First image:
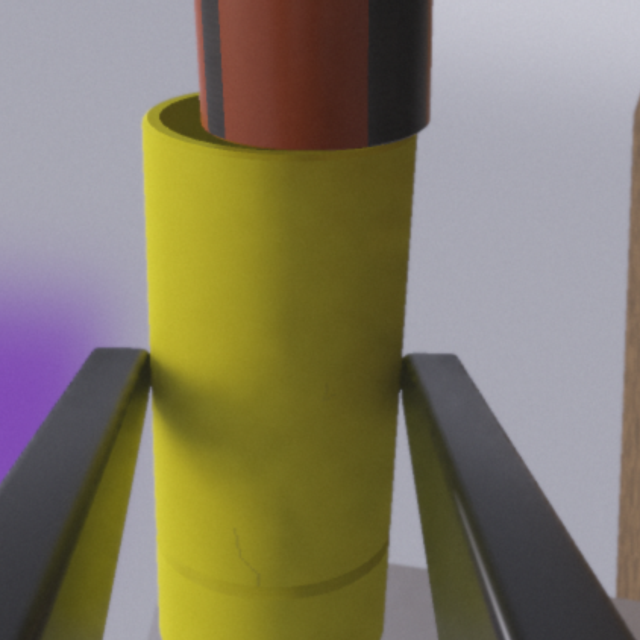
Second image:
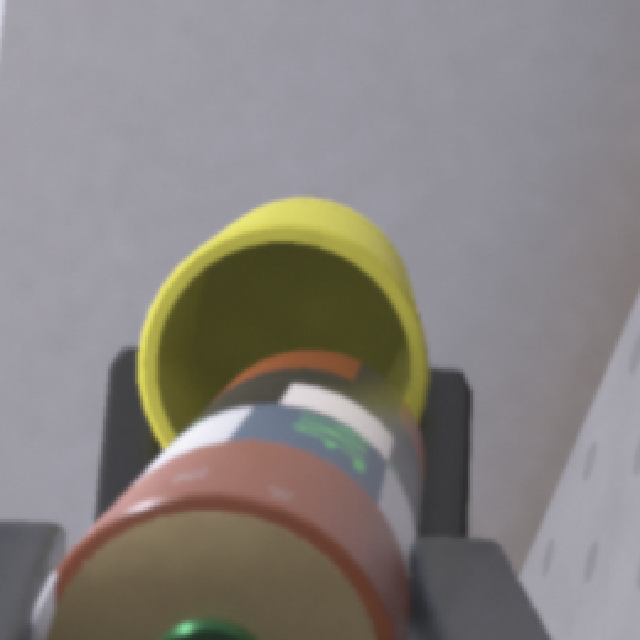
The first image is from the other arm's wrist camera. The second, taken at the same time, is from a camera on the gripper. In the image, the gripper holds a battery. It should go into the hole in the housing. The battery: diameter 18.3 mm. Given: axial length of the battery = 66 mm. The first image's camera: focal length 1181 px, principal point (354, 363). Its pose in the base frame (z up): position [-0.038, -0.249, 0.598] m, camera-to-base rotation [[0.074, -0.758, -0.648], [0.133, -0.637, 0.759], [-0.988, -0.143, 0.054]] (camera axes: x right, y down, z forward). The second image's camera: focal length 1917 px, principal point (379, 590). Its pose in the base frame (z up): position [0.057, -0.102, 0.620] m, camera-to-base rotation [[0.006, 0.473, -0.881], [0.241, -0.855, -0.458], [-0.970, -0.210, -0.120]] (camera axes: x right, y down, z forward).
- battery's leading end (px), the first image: (316, 123)
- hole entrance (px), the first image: (281, 117)
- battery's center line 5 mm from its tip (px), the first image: (315, 60)
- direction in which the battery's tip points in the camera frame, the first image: [0.00, 0.90, 0.44]
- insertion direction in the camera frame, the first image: [-0.04, 0.90, 0.44]
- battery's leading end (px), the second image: (312, 462)
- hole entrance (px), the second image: (283, 370)
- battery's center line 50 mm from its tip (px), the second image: (245, 607)
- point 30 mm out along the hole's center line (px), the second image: (264, 427)
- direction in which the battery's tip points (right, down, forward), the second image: [0.04, -0.23, 0.97]
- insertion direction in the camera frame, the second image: [-0.01, -0.24, 0.97]
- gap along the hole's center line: 1.4 mm
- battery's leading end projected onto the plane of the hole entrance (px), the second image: (312, 459)
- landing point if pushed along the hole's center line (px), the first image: (315, 140)
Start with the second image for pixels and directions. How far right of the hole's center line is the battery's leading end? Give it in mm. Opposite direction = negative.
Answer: 2.3
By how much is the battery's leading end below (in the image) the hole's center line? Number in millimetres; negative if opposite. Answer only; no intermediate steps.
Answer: 7.3
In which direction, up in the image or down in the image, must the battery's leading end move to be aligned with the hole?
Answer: up
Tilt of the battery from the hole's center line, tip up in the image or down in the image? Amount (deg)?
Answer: down, 1°
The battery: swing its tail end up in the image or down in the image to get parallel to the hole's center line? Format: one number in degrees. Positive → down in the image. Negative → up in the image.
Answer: 1
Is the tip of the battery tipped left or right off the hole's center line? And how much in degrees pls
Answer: right, 3°
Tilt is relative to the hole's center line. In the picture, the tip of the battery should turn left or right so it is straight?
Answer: left
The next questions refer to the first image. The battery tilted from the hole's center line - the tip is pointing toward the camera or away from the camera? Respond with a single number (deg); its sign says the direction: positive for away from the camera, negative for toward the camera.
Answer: 0
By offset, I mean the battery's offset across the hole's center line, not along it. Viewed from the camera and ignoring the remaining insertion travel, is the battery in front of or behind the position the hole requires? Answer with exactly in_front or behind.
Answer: in_front
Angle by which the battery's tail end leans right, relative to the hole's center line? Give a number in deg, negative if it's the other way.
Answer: -3
